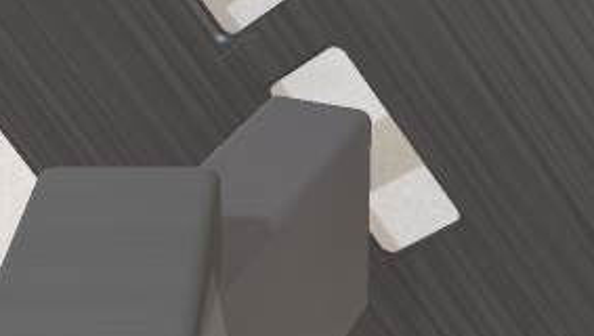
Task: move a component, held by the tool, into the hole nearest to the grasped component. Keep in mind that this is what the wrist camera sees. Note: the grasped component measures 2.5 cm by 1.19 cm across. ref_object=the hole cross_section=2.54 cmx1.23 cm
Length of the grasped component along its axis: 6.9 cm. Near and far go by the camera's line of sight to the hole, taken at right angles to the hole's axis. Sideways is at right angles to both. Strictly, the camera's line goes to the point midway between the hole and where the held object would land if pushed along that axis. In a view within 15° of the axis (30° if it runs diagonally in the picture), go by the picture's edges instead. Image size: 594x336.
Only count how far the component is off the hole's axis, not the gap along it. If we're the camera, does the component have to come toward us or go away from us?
toward us
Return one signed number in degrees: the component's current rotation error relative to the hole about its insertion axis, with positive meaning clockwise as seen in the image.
39
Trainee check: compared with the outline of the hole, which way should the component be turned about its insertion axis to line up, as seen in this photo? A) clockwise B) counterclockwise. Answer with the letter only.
B
